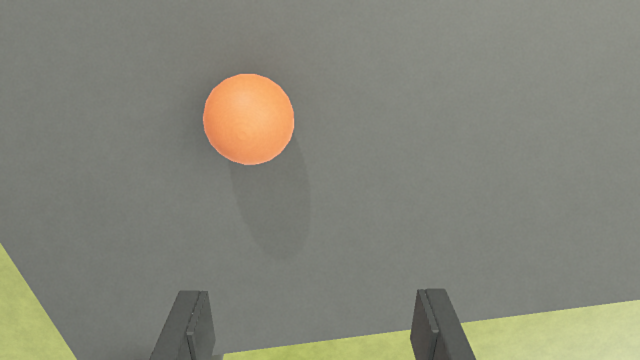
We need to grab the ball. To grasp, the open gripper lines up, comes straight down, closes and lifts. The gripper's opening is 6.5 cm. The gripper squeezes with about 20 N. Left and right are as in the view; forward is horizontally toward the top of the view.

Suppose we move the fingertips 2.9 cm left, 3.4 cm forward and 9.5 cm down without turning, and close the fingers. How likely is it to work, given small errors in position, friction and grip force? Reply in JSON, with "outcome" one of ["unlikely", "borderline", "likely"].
{"outcome": "likely"}
